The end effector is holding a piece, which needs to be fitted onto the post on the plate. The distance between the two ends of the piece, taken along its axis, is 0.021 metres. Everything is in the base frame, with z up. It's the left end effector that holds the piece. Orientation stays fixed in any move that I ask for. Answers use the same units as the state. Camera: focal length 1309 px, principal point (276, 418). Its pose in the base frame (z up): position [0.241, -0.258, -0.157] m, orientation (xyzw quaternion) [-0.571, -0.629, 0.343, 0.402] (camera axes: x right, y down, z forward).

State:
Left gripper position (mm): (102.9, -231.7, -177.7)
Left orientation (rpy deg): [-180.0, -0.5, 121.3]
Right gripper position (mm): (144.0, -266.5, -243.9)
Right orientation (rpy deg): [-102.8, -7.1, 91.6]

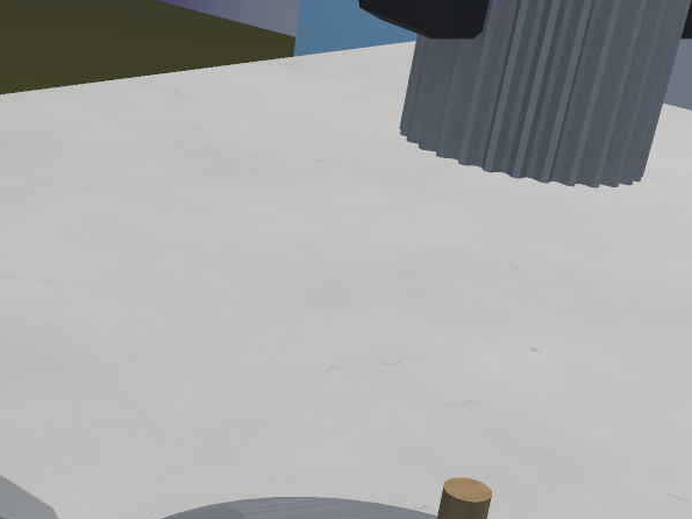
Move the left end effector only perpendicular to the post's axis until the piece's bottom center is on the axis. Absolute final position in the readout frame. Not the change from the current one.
(103.8, -230.1, -177.7)

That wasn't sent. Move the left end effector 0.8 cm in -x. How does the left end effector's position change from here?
(-8.0, 0.0, 0.0)
